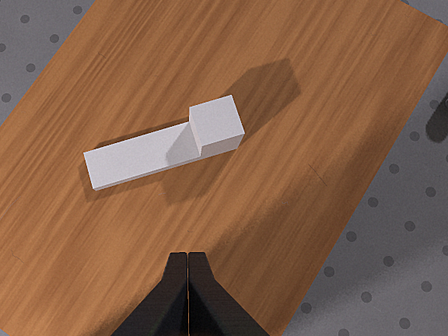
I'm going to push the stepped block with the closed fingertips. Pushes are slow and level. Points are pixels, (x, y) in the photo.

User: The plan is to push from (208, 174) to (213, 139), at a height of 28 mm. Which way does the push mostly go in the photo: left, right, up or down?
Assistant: up

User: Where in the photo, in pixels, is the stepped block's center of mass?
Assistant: (183, 140)

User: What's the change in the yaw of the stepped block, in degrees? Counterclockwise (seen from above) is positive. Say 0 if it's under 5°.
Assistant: 15
